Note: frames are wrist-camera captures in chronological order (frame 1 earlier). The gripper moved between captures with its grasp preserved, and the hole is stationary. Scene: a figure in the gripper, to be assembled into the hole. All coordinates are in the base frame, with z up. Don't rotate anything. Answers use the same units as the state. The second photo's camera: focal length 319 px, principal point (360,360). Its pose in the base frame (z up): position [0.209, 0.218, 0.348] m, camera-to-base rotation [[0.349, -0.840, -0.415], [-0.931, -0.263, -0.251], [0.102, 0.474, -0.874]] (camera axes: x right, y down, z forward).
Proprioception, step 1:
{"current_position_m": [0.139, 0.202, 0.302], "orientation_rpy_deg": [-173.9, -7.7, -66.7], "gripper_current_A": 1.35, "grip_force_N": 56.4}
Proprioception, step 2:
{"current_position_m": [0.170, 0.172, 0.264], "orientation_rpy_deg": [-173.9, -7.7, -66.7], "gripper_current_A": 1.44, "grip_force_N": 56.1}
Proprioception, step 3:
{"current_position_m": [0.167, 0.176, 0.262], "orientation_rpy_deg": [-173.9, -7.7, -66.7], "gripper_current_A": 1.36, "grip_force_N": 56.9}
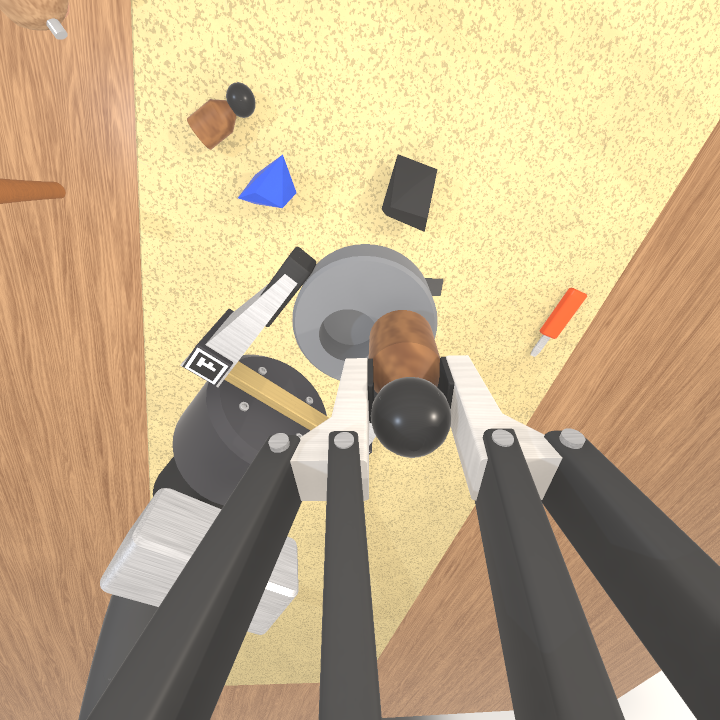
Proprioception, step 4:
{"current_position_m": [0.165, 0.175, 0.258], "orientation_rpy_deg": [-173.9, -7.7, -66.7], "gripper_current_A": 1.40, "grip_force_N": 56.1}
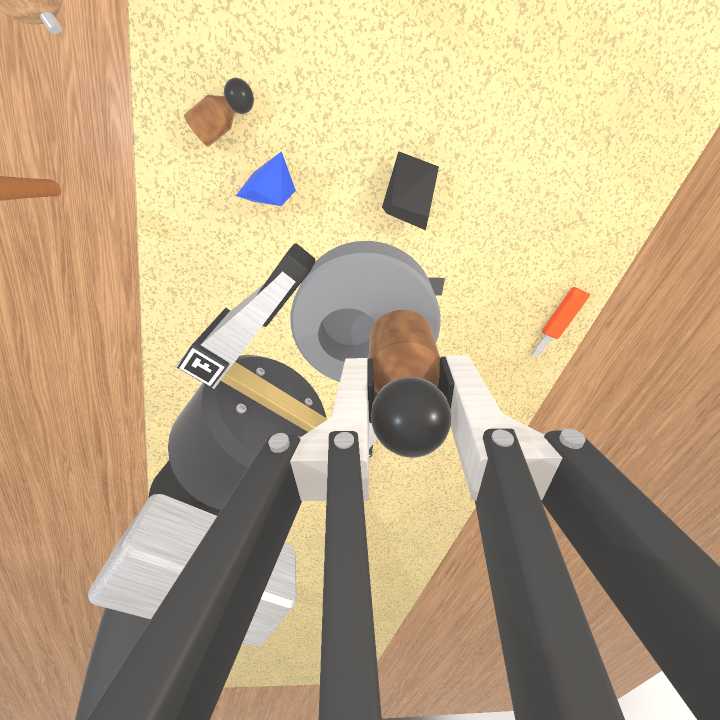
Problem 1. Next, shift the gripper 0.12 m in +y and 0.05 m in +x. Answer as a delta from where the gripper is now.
[0.050, 0.120, 0.000]
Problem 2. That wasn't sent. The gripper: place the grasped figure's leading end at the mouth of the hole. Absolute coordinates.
[0.156, 0.194, 0.251]
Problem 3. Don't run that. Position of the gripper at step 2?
[0.170, 0.172, 0.264]
